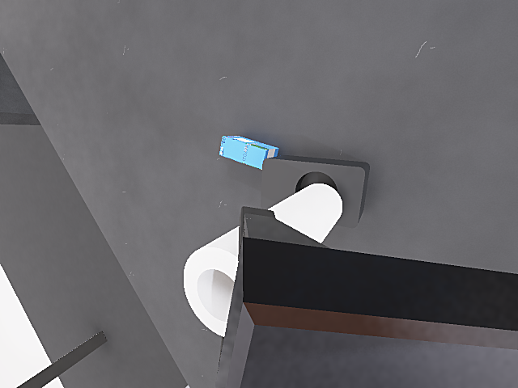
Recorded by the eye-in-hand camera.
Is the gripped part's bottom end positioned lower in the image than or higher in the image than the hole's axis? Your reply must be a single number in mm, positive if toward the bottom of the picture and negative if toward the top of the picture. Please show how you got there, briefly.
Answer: Leading end at [319, 205], hole at [315, 192]
Gap along the axis ≈ 9.6 mm
Pushed straight in, it lands at [322, 202]
Its miss has a component of 9.0 px toward the bottom of the picture
Scale that way ≈ 1.18 px/mm
Offset = 9.0 / 1.18 = 7.6 mm
Final answer: 7.6
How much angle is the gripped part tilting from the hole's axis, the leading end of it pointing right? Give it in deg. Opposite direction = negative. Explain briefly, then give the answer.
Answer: Leading end at [319, 205]
50 mm back along its center line: [297, 224]
If it were straight, that would be at [298, 224]
The difference has a component of 1.0 px left
At about 1.56 px/mm, that's 1.0 / 1.56 = 0.6 mm
Its rear end leans asin(0.6 / 50) = 1° that way, so its leading end points right
Final answer: 1
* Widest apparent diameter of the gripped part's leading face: 45 px
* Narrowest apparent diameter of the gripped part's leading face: 42 px
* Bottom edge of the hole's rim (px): [314, 213]
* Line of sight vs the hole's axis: 19°
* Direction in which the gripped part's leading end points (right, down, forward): [0.47, -0.20, 0.86]
